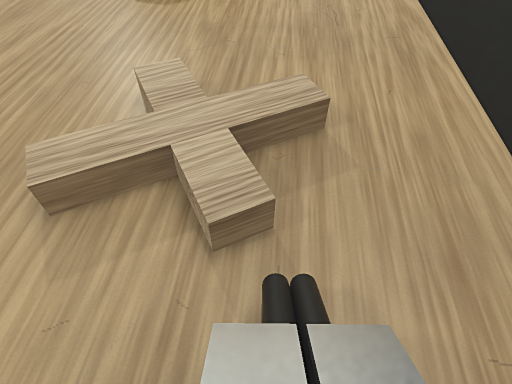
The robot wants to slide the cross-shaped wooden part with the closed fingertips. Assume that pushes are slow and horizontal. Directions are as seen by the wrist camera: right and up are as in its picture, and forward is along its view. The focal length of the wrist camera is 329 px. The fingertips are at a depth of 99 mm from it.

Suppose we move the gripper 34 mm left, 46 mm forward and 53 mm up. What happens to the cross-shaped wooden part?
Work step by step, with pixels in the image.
The push goes from [288, 301] to [201, 145].
In the image, it goes mostly up.
The center of mass is at [192, 135].
The push's line passes through the center of mass.
Pushing up, through the center of mass, slides it with almost no turn.
Answer: It slides along with almost no turn.

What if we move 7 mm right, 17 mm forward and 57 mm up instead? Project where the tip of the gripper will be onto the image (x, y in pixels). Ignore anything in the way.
[302, 124]

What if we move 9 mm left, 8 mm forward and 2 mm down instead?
[259, 298]

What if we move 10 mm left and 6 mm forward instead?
[255, 295]
